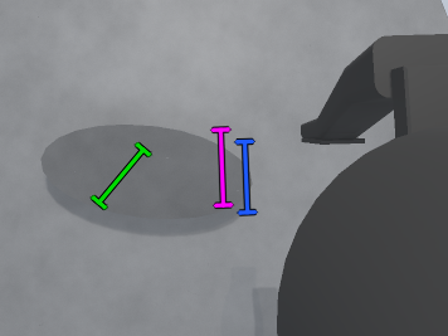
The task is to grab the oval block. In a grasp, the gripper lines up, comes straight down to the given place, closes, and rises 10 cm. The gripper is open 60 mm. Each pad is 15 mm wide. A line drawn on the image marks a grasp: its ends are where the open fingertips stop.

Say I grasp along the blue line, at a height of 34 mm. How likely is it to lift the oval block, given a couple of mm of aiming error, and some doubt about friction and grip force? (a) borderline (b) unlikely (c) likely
b
